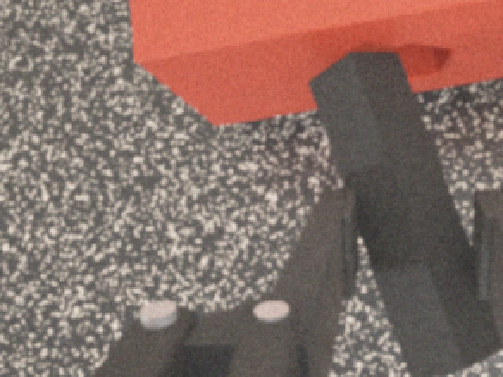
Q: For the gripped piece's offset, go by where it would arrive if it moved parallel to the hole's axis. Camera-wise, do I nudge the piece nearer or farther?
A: farther

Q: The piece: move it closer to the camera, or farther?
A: Farther

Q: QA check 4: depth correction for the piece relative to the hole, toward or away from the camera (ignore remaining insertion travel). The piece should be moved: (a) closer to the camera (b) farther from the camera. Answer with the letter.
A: b

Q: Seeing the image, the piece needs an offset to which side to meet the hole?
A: The right

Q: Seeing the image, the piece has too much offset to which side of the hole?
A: The left

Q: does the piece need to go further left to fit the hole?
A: no

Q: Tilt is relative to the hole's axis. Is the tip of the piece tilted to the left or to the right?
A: The tip is tilted to the left.

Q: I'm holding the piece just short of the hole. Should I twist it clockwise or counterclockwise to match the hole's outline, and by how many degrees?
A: Counterclockwise, 4.1 degrees.

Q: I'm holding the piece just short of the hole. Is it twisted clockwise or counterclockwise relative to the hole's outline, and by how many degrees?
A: Clockwise, 4.1 degrees.

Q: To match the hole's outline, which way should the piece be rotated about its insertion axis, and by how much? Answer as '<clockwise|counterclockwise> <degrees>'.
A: counterclockwise 4.1
